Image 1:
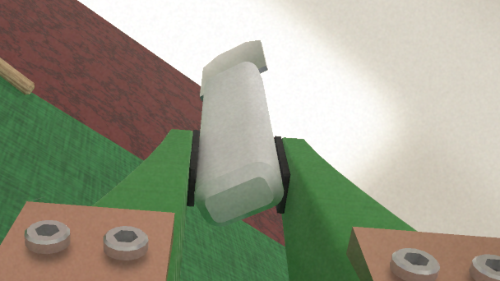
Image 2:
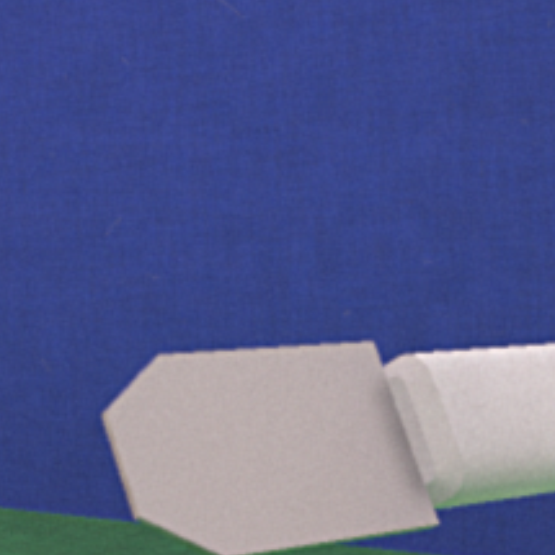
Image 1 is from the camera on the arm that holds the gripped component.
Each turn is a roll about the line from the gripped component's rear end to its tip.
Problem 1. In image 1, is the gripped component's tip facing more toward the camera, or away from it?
away
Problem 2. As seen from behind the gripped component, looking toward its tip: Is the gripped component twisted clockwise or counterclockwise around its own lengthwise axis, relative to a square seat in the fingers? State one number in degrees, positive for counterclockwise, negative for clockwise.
30
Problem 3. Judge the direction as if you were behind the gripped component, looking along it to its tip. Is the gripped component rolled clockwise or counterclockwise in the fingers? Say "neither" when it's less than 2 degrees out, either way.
counterclockwise
